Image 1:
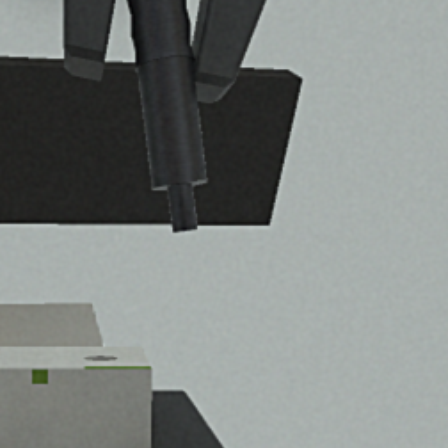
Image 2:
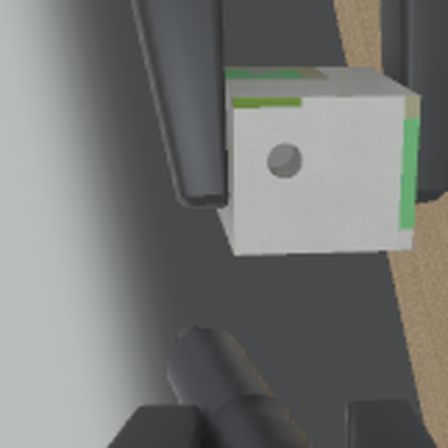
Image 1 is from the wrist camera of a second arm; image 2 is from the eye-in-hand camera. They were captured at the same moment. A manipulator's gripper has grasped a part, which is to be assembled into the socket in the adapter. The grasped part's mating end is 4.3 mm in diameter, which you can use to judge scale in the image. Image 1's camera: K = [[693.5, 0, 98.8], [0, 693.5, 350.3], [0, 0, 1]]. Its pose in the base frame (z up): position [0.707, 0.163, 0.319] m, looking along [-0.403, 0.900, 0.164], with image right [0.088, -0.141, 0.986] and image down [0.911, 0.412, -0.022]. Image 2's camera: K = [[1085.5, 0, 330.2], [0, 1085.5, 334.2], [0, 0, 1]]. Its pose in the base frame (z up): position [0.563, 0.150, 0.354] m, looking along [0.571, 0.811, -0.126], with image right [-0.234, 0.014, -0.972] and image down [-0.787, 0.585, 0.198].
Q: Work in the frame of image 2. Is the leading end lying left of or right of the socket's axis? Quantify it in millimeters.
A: left, 19.9 mm
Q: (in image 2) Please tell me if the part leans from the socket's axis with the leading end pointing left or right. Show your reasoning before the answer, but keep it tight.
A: Leading end at (191, 341)
20 mm back along its center line: (231, 409)
If it were straight, that would be at (205, 409)
The difference has a component of 23.4 px right
At about 9.46 px/mm, that's 23.4 / 9.46 = 2.5 mm
Its rear end leans asin(2.5 / 20) = 7° that way, so its leading end points left
Final answer: left
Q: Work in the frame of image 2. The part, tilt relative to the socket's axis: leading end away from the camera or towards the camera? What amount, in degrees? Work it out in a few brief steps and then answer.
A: Leading end at (191, 341)
20 mm back along its center line: (231, 409)
If it were straight, that would be at (205, 409)
The difference has a component of 10.5 px away from the camera
At about 8.53 px/mm, that's 10.5 / 8.53 = 1.2 mm
Its rear end leans asin(1.2 / 20) = 3° that way, so its leading end points towards the camera
Final answer: towards, 3°
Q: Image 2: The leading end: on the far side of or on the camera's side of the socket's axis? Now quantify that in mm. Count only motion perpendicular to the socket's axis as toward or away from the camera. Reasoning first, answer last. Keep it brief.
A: Image 2: leading end at (191, 341), socket at (285, 161)
Image 1: leading end at (185, 231), socket at (100, 358)
Let g be the gap along the axis, d the offset away from image 2's camera, and s the offset to the right in image 2
s ≈ -19.9 mm
In image 2 it looks 10.8 mm out along the axis: 0.26 g + 0.93 d + 0.25 s = 10.8
In image 1 it looks 21.5 mm out along the axis: 0.99 g + 0.14 d - 0.05 s = 21.5
Solving: g = 19.1 mm, d = 11.6 mm
Final answer: far side, 11.6 mm
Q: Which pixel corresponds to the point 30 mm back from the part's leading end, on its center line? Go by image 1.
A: (162, 47)
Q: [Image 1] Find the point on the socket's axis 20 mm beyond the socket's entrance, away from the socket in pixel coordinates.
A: (100, 220)
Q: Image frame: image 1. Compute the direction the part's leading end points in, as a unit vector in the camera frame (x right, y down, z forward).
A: [0.14, 0.98, 0.12]
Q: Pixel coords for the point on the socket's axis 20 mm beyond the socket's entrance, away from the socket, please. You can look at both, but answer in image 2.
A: (310, 196)
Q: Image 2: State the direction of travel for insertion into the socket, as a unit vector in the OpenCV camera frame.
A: [-0.19, -0.36, 0.91]
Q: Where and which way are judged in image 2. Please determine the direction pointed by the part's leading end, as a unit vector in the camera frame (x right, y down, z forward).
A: [-0.32, -0.36, 0.88]
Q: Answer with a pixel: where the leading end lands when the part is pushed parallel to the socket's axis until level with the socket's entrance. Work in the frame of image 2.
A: (181, 291)
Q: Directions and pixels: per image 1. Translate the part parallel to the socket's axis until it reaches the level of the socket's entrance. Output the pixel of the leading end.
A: (183, 342)
